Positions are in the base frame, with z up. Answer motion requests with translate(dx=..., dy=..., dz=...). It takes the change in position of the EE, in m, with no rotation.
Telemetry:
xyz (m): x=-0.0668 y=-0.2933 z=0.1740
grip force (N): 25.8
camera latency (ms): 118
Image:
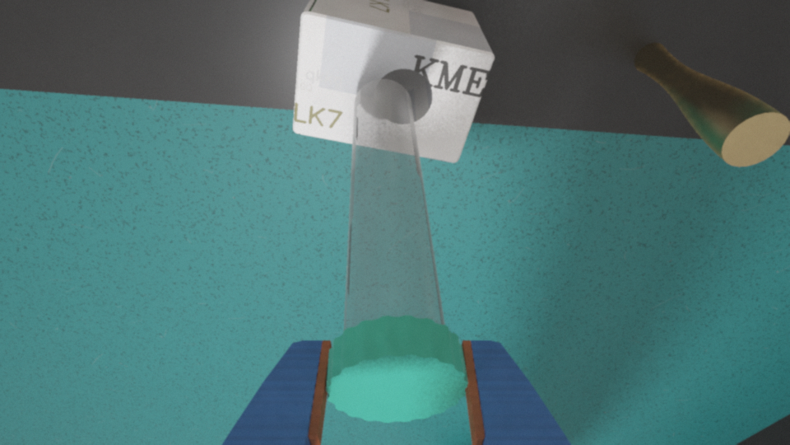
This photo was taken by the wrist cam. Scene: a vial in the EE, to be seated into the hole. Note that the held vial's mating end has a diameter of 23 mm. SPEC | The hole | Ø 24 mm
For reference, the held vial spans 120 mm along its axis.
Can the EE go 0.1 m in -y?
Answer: translate(dx=0.0000, dy=-0.1000, dz=0.0000)
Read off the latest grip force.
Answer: 25.8 N
